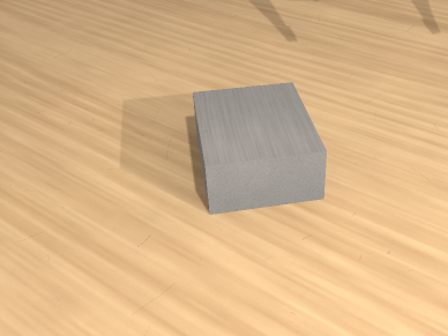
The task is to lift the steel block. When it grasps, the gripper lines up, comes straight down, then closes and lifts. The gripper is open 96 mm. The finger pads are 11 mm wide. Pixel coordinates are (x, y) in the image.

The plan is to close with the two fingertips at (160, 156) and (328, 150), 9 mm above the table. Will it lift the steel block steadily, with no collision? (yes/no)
yes
